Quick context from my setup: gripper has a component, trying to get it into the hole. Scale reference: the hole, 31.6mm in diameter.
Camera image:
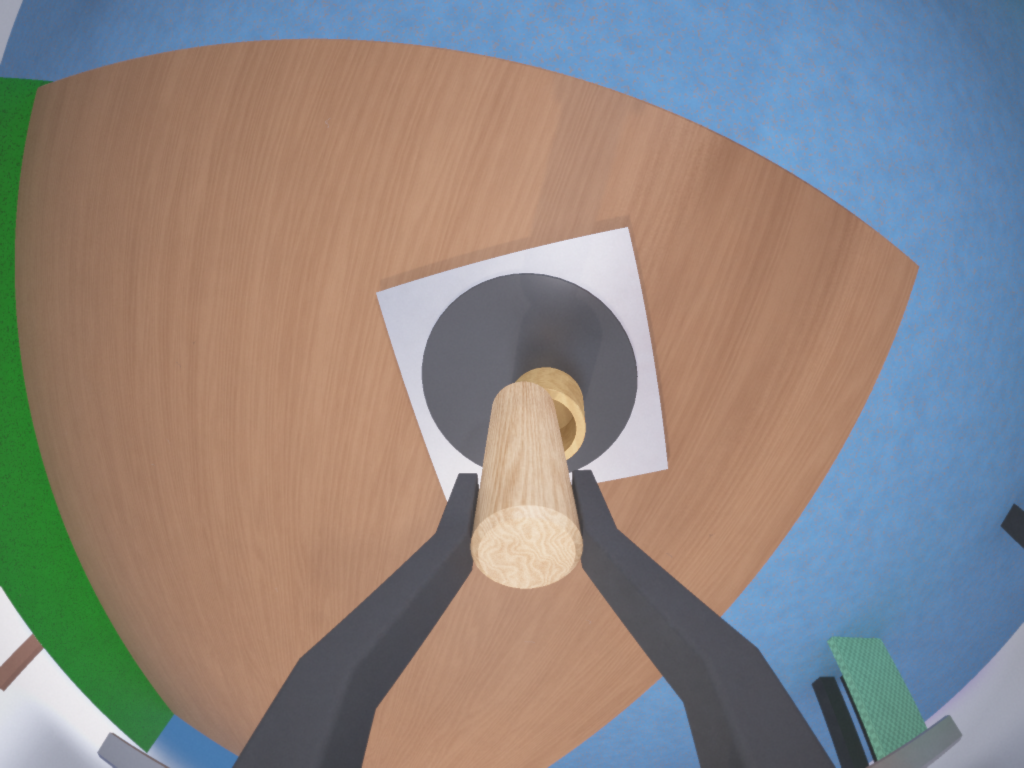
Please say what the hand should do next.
Swing the component's tail end 6 degrees left, pivoting on its tip. Move the component 10.1 mm right and 11.0 mm away from the camera. Then push it straight in.
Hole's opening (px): x=542, y=429
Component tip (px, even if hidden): x=523, y=409
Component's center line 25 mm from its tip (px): x=523, y=434
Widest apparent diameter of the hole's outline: 68 px
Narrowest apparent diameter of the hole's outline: 61 px
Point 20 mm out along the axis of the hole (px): x=539, y=449
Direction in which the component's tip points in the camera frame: [0.01, -0.32, 0.95]
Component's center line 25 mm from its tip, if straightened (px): x=516, y=434
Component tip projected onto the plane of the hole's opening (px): x=525, y=403
